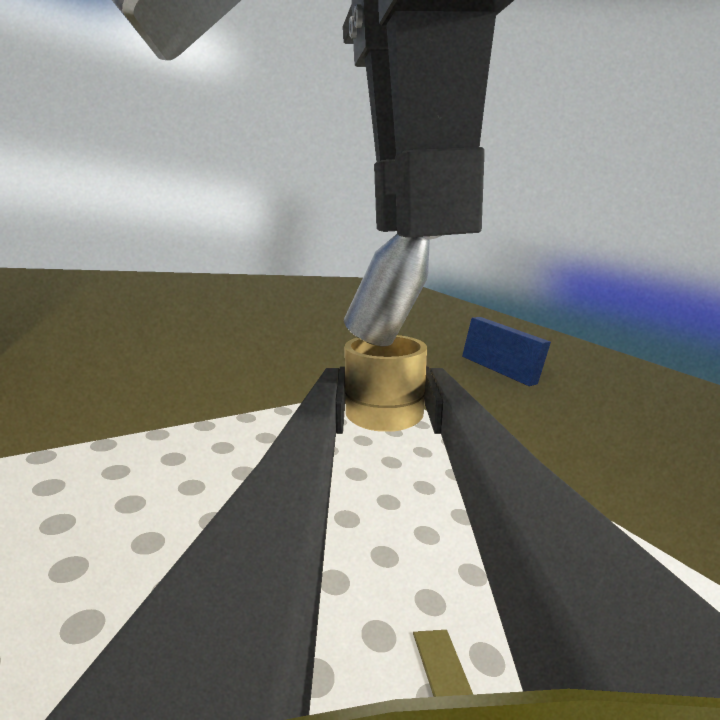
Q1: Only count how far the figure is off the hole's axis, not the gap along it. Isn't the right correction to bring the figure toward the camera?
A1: Yes
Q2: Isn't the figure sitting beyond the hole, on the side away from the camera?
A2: Yes
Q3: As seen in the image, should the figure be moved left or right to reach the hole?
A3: Right
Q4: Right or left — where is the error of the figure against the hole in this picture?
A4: Left
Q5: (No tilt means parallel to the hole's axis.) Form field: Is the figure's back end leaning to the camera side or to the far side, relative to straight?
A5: The back end leans 10° to the camera side.
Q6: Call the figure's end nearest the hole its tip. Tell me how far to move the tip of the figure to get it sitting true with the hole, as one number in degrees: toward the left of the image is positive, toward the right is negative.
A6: -24°
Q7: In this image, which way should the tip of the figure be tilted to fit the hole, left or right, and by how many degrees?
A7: Right, 24 degrees
